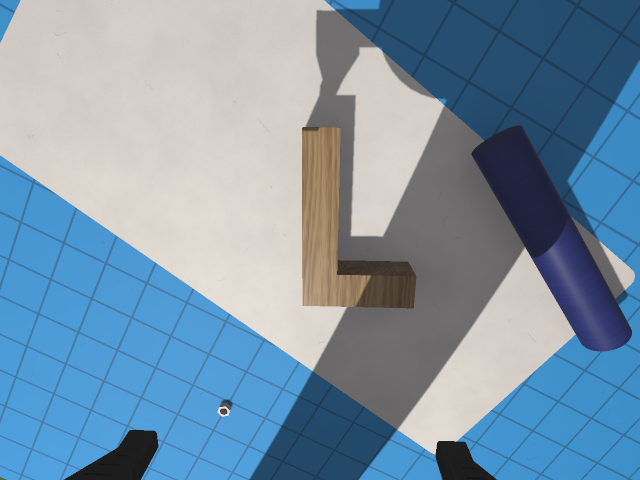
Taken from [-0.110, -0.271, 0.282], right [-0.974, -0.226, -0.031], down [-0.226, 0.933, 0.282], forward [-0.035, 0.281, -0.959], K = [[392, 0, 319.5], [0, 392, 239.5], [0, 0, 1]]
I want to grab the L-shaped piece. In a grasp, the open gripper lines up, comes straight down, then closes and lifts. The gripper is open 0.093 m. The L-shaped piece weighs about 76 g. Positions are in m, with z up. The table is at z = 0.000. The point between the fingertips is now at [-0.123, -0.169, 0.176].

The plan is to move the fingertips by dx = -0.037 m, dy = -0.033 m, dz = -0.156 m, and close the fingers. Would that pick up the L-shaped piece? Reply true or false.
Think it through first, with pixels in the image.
Open fingertips: [310, 240] and [445, 243]
Their height above the table: 0.020 m
Way in: a finger hits the L-shaped piece at [308, 249].
Answer: false

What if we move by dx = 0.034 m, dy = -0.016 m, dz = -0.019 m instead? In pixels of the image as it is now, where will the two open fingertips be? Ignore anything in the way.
[95, 345] and [346, 353]
